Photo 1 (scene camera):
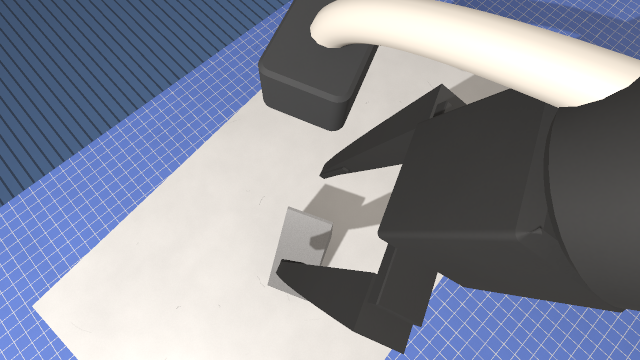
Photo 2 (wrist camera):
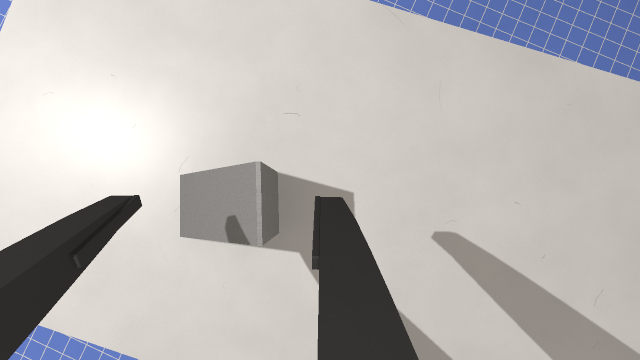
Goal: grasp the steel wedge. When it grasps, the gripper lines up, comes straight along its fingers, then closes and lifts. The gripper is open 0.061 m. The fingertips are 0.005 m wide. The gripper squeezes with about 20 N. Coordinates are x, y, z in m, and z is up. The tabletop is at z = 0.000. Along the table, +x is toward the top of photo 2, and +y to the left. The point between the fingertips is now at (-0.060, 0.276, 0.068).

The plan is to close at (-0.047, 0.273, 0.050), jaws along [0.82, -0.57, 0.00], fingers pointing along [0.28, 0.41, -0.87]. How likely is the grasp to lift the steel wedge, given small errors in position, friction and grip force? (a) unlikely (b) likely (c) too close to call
a
